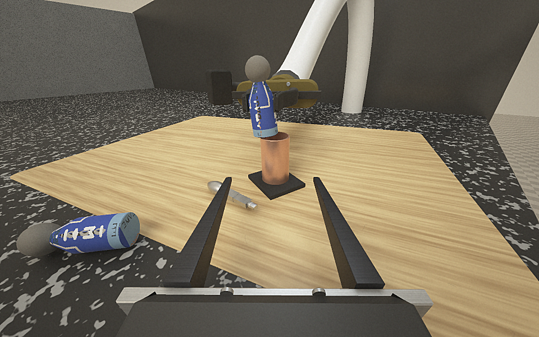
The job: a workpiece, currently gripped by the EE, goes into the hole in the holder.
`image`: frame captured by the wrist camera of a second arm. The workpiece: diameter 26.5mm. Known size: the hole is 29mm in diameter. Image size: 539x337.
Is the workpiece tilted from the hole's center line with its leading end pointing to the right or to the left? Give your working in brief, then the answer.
Leading end at (265, 134)
50 mm back along its center line: (259, 83)
If it were straight, that would be at (263, 83)
The difference has a component of 4.5 px to the left
At about 1.04 px/mm, that's 4.5 / 1.04 = 4.3 mm
Its upper end leans asin(4.3 / 50) = 5° that way, so its leading end points to the right
Answer: right

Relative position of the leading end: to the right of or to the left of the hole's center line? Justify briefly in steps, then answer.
Leading end at (265, 134), hole at (274, 135)
Gap along the axis ≈ 1.4 mm
Pushed straight in, it lands at (265, 135)
Its miss has a component of 8.9 px to the left
Scale that way ≈ 0.93 px/mm
Offset = 8.9 / 0.93 = 9.6 mm
Answer: left

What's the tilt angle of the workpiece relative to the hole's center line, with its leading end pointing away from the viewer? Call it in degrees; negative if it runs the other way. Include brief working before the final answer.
If it were straight, the workpiece would be seen about 73° from end-on
It's seen about 75° from end-on
Its upper end leans 75 - 73 = 2° away from the viewer, so its leading end points toward the viewer
Answer: -2

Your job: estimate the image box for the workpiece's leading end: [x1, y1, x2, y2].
[254, 130, 277, 137]

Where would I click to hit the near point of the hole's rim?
(275, 140)

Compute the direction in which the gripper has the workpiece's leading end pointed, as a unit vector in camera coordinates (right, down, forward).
[0.12, 0.90, 0.42]
